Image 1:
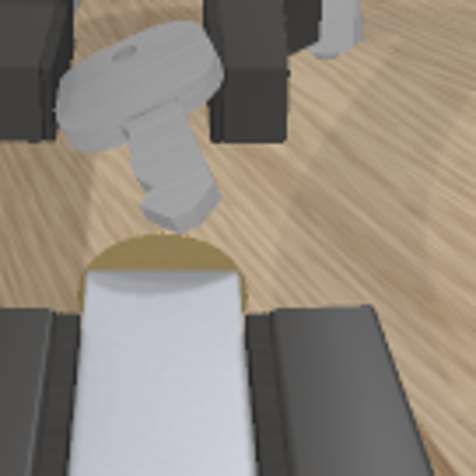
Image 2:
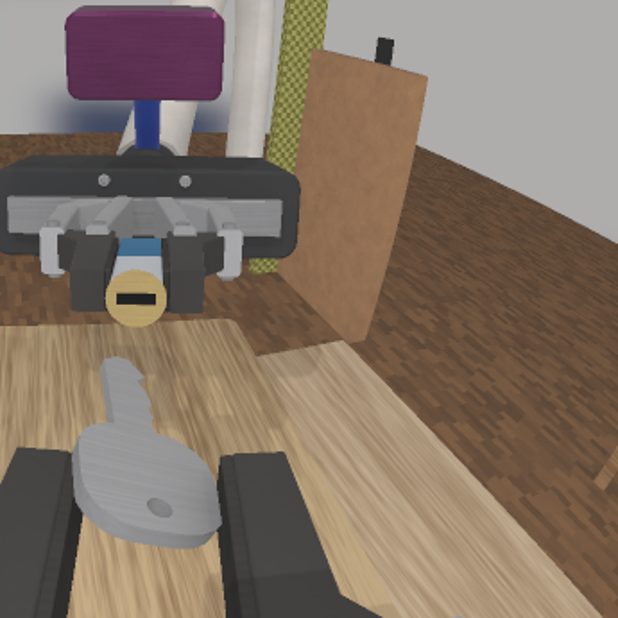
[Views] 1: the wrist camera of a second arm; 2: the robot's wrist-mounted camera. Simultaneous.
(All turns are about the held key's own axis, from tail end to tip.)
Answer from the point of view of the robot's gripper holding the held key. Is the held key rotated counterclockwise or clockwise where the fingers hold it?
clockwise
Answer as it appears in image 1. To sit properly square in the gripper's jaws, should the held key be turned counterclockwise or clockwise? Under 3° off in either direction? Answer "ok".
clockwise
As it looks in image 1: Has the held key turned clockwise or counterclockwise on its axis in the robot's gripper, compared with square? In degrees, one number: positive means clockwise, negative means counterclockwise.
-24
